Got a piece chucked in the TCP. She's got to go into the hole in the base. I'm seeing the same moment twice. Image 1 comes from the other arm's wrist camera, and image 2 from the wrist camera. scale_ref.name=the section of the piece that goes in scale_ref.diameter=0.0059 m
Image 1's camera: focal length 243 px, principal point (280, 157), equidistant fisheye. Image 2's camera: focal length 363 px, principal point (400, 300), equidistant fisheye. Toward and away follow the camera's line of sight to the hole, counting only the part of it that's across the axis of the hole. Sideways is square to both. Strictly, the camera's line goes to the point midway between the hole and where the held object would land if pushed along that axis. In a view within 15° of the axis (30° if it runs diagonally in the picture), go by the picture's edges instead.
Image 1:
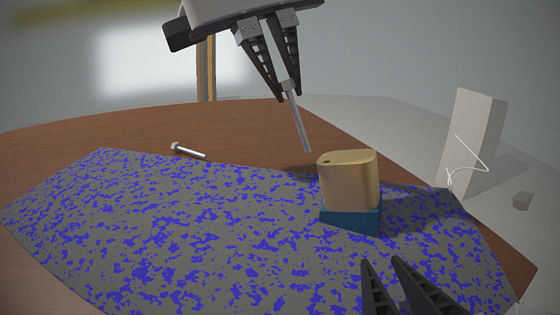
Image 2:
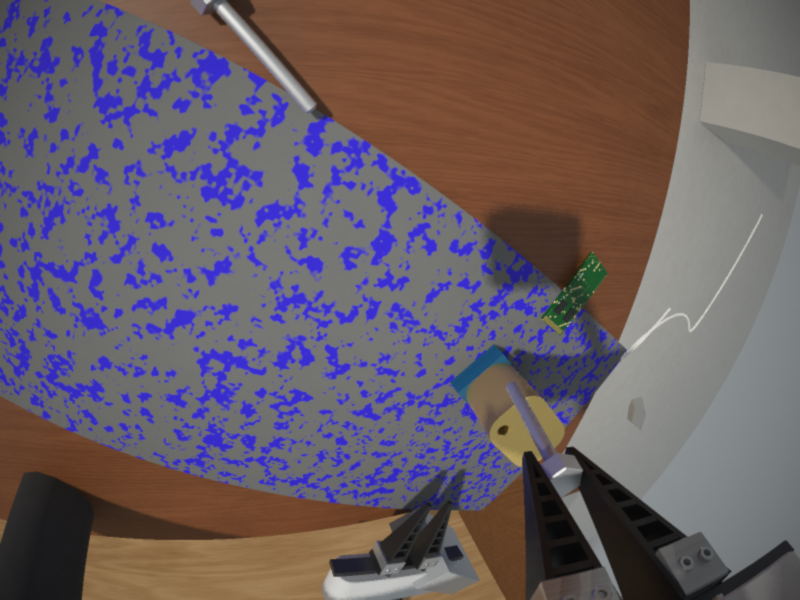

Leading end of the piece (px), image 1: (308, 152)
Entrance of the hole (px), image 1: (326, 161)
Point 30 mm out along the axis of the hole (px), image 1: (320, 126)
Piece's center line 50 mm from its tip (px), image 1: (292, 102)
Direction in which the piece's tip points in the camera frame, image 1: [0.33, 0.89, 0.33]
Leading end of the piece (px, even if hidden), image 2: (511, 385)
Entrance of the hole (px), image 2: (503, 430)
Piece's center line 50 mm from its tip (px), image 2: (545, 447)
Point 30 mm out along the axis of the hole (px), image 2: (526, 464)
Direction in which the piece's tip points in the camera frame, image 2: [-0.01, -0.29, 0.96]
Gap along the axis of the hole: 2.4 mm
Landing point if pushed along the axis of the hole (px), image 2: (509, 383)
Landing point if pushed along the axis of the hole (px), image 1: (309, 155)
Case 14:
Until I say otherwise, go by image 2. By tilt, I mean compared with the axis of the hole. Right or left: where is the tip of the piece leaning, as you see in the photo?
right
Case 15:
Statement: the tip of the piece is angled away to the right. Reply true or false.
true
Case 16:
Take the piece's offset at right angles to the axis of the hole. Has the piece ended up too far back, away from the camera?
No
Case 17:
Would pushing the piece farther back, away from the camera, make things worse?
No
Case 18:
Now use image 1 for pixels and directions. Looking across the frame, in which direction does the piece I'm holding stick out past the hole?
To the left.
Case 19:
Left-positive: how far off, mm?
14.1 mm
